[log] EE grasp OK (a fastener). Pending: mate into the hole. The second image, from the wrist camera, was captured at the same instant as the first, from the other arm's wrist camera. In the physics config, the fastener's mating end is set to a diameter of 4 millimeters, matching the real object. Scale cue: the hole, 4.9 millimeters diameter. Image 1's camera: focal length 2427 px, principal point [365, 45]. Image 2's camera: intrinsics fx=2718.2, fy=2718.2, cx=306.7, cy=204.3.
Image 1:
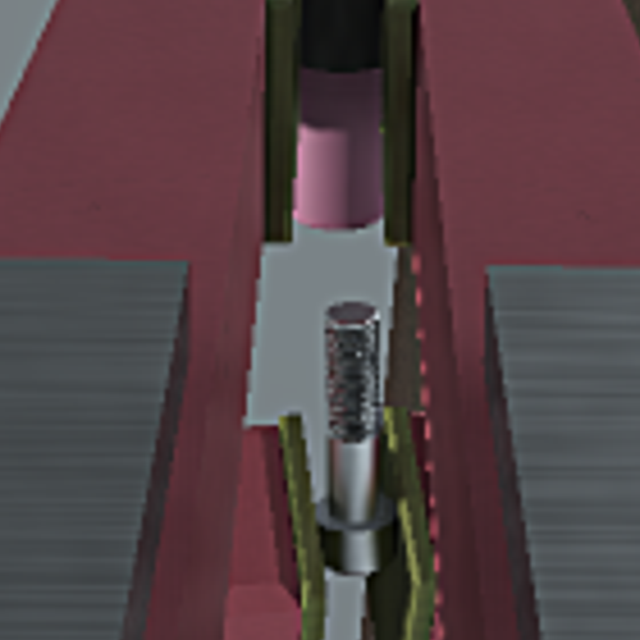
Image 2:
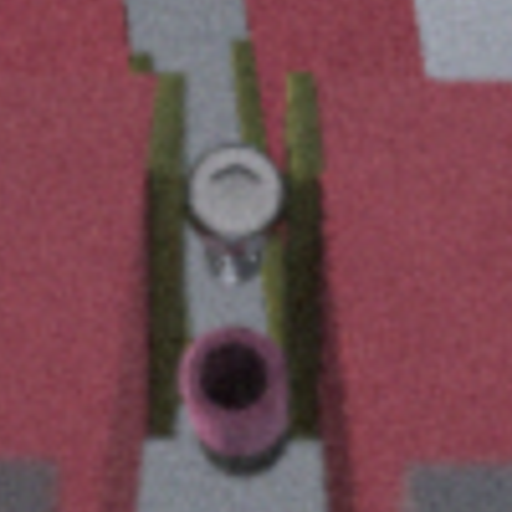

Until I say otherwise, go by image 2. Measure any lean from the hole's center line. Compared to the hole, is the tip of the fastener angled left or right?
Left.
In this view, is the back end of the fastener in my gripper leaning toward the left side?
No
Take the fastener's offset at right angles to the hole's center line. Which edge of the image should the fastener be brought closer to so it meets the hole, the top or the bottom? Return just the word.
bottom
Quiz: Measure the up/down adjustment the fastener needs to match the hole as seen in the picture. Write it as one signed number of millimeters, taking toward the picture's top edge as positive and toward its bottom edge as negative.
-7.3 mm
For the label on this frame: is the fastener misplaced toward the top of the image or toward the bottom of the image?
Top
